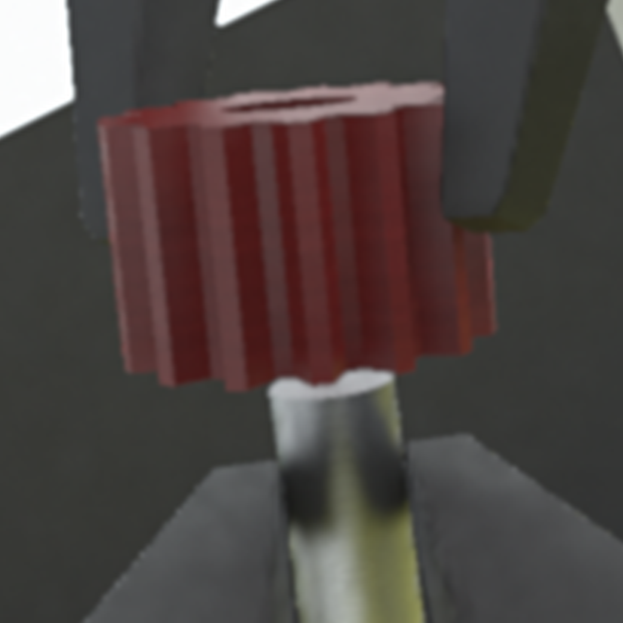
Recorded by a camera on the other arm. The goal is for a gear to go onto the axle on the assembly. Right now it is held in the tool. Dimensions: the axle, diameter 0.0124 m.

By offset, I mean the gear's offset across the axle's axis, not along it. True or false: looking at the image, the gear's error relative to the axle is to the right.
False

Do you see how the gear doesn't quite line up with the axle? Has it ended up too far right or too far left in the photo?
It's ended up too far left.

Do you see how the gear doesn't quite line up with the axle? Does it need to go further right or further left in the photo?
It needs to go further right.

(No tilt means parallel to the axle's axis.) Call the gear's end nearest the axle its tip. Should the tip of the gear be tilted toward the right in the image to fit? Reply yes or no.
yes

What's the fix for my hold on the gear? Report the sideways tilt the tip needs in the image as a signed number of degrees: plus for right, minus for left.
2°

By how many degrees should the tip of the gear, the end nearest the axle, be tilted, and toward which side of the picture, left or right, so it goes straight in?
2° to the right

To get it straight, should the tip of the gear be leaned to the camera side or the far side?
Lean it 2° to the camera side.

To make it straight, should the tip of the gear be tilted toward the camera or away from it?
The tip should be tilted 2° toward the camera.
